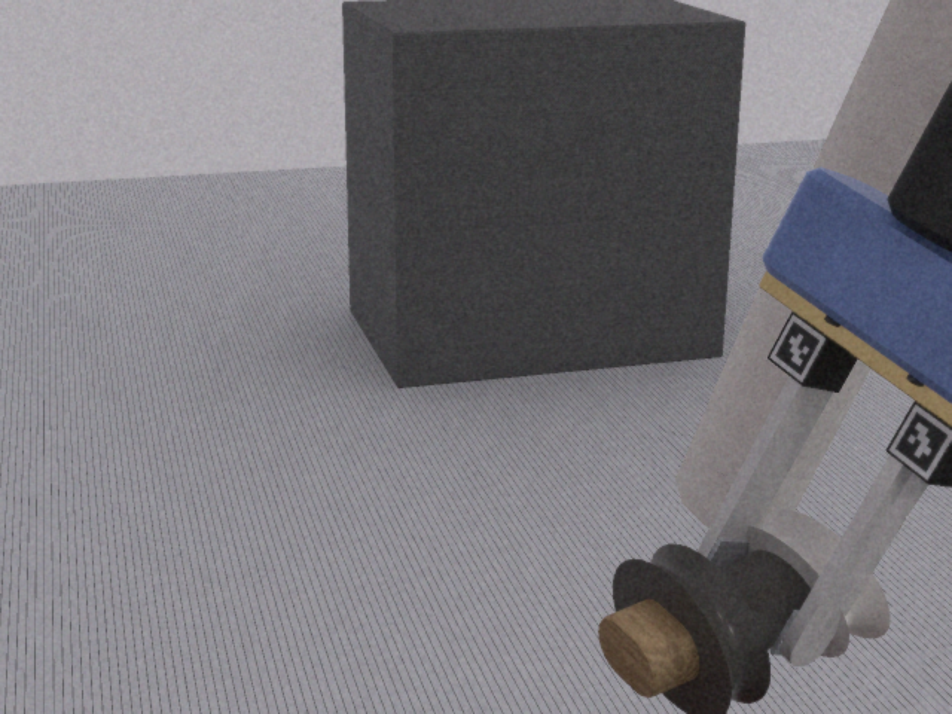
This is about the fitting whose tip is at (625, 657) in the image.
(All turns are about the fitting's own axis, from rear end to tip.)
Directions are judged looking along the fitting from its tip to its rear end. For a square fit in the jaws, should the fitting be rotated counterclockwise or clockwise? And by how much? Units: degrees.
clockwise, 6°

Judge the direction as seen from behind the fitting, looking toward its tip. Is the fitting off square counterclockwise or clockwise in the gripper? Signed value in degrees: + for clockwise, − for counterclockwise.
6

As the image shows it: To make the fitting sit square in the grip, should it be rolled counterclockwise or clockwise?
clockwise
